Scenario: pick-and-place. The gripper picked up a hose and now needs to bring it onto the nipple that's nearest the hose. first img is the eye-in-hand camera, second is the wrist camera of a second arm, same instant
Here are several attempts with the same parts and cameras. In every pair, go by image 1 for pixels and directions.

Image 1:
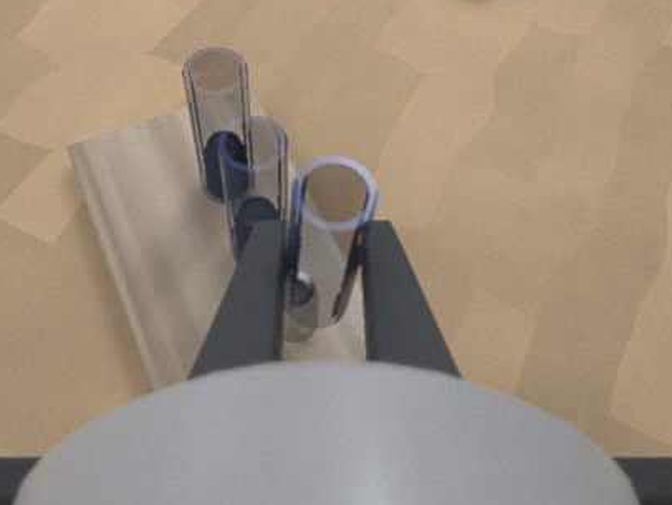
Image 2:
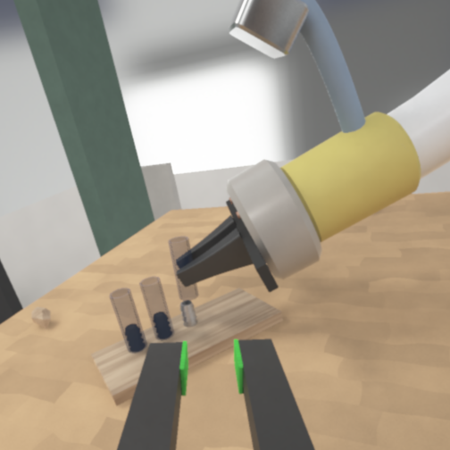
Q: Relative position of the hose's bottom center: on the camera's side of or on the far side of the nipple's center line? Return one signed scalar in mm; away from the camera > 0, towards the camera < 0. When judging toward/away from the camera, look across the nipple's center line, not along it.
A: -3

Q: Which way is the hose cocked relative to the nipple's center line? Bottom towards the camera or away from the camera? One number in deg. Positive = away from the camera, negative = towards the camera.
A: +2
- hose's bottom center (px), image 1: [315, 297]
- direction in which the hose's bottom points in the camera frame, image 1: [-0.08, 0.54, 0.84]
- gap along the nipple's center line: 2 mm

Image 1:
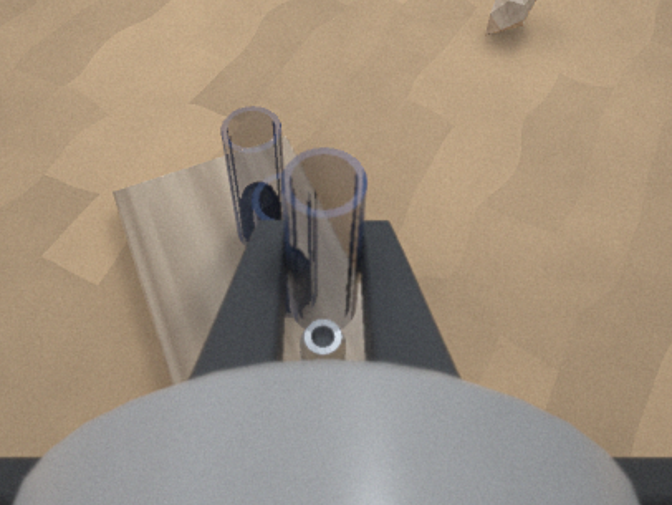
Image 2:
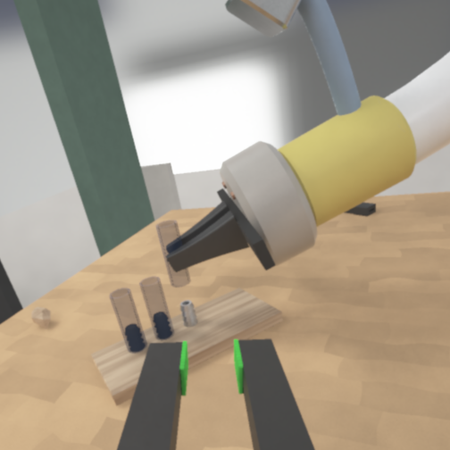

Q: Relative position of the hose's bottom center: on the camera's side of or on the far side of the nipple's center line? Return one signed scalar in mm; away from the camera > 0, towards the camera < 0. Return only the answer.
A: 0

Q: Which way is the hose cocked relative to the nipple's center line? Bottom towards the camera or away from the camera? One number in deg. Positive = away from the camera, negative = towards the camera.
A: 0
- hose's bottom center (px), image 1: [323, 303]
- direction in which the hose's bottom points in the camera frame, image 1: [0.00, 0.61, 0.79]
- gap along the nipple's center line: 17 mm

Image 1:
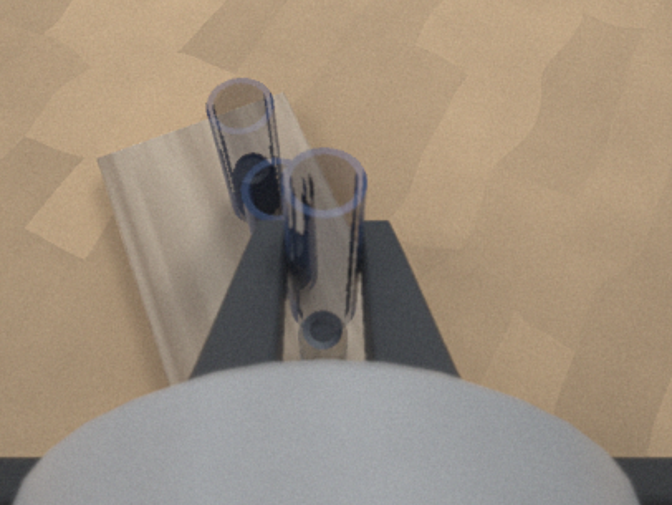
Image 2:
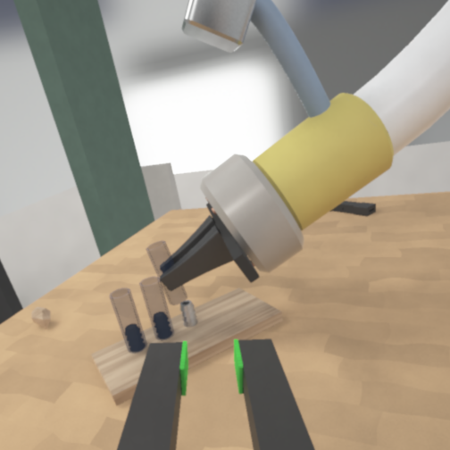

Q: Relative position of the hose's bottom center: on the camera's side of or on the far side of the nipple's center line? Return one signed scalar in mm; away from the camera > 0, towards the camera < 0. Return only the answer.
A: +5

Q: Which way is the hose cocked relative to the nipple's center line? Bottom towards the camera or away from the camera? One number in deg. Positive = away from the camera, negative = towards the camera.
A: -8
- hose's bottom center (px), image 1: [323, 303]
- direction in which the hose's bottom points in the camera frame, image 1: [0.00, 0.61, 0.79]
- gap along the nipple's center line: 4 mm
